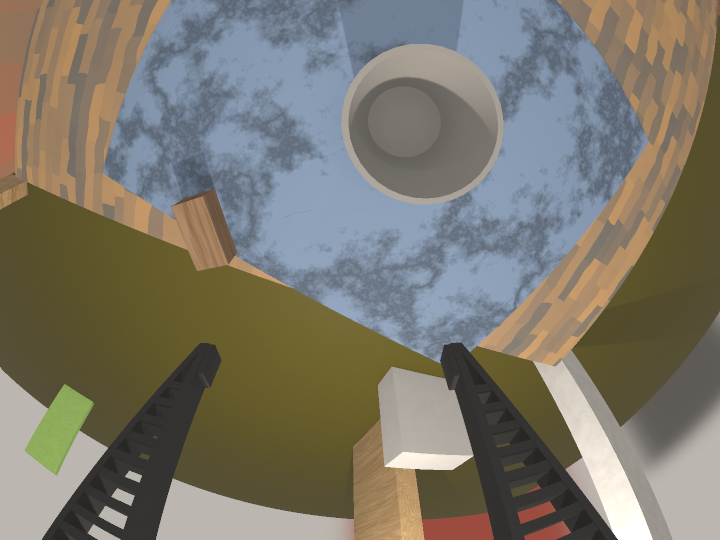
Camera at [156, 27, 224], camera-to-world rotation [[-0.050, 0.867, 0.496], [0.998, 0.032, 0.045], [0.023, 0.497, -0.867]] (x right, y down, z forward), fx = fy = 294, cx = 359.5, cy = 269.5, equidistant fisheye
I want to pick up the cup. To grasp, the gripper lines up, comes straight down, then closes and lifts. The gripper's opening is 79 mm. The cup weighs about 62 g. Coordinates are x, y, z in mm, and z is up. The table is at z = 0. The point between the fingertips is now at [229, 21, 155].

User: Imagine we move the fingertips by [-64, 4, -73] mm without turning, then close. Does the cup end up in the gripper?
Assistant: No.

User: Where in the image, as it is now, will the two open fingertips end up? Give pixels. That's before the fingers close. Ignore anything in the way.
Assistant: [265, 140] and [430, 137]

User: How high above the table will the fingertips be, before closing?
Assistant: 83 mm
